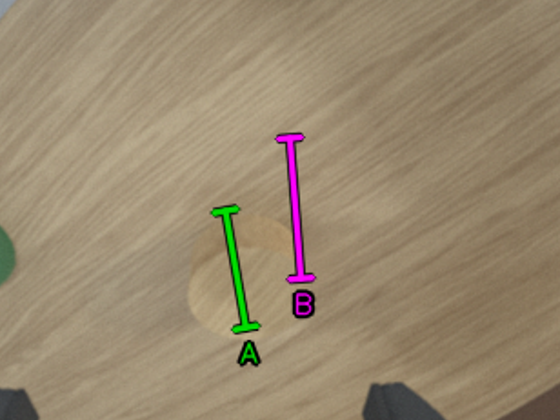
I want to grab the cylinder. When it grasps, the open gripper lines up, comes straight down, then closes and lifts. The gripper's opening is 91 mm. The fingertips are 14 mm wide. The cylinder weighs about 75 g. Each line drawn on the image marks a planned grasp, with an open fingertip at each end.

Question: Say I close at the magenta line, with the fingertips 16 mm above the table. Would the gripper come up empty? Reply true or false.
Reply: true
